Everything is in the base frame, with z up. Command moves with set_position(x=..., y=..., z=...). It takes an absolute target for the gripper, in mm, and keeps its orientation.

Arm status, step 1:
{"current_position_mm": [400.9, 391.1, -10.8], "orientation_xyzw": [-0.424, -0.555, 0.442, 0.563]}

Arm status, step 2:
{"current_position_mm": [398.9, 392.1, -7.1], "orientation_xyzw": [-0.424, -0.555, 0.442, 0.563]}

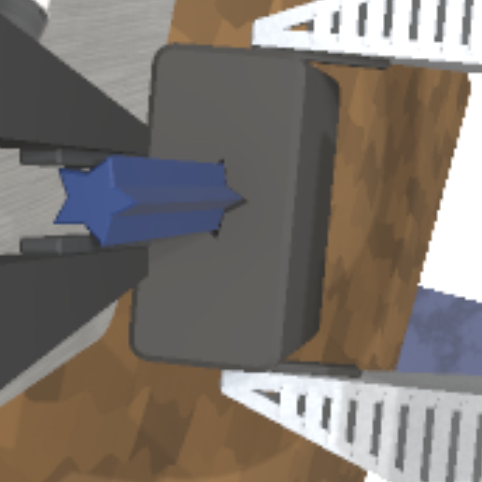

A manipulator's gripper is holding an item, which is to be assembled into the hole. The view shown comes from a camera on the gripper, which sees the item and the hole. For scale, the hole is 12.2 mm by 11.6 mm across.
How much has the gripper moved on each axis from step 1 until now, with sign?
[-2.0, 1.0, 3.7]

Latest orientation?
[-0.424, -0.555, 0.442, 0.563]
